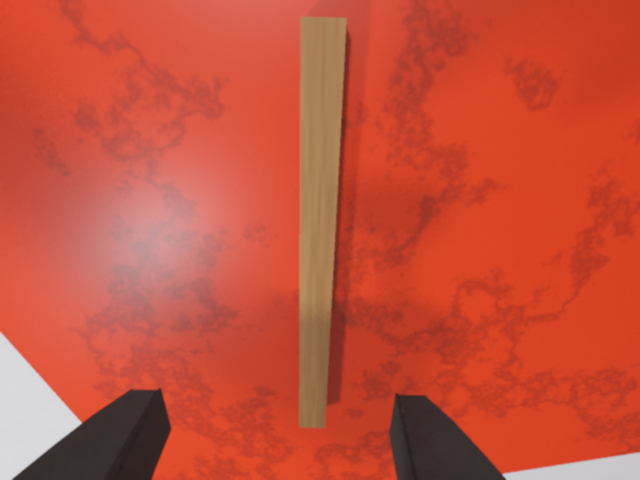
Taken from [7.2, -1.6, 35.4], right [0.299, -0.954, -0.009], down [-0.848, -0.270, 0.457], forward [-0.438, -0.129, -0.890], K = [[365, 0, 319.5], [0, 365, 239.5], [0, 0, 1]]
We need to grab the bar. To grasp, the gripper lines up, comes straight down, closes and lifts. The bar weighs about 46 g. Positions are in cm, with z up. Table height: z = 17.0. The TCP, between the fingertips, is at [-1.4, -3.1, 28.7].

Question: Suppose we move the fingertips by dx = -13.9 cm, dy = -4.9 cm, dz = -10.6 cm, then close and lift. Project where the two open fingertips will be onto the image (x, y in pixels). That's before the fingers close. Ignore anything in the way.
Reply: [270, 420] and [356, 421]

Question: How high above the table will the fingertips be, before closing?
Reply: 1.1 cm

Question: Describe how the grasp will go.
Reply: It's held firmly, and lifts cleanly.

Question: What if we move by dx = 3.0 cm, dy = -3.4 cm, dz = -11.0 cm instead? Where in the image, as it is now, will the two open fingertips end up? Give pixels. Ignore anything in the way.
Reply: [321, 200] and [439, 202]

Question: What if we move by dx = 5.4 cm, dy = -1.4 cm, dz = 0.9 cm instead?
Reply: [253, 281] and [578, 287]
